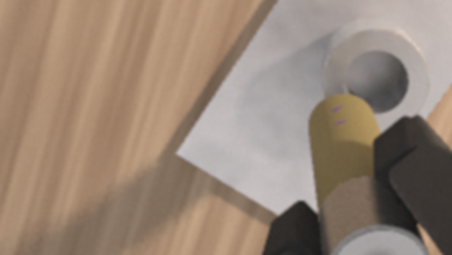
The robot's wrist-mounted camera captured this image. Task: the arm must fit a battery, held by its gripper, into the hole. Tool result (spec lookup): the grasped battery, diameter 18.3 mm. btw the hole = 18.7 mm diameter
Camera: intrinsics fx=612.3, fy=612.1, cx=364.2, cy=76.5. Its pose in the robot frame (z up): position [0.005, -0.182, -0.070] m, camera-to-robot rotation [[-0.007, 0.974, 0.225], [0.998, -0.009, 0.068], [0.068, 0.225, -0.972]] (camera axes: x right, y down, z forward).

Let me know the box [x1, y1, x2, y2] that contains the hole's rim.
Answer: [343, 50, 408, 114]

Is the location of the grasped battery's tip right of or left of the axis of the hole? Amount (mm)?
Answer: left, 11.9 mm

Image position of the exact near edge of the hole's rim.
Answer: (369, 51)

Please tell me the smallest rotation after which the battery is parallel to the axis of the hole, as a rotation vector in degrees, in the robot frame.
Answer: [4, -5, 0]

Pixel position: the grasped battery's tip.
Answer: (341, 125)

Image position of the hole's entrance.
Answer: (376, 82)

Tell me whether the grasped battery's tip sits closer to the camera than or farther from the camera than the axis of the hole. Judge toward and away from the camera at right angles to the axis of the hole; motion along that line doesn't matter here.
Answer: farther

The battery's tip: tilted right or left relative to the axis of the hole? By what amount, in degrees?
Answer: left, 3 degrees

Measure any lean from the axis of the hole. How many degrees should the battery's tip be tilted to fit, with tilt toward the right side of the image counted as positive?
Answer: 3°

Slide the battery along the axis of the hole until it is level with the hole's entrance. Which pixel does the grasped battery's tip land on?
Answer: (340, 114)

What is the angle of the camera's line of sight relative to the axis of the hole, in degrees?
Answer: 14 degrees

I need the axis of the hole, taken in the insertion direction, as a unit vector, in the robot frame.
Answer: [0.00, 0.00, -1.00]

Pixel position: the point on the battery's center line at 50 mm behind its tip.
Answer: (367, 225)

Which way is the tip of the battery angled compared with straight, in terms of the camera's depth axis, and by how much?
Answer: Toward the camera, 6°

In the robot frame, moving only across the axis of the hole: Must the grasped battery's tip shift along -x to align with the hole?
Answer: yes

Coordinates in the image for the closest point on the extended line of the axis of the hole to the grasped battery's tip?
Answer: (379, 91)

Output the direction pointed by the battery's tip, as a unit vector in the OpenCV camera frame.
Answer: [-0.13, -0.31, 0.94]
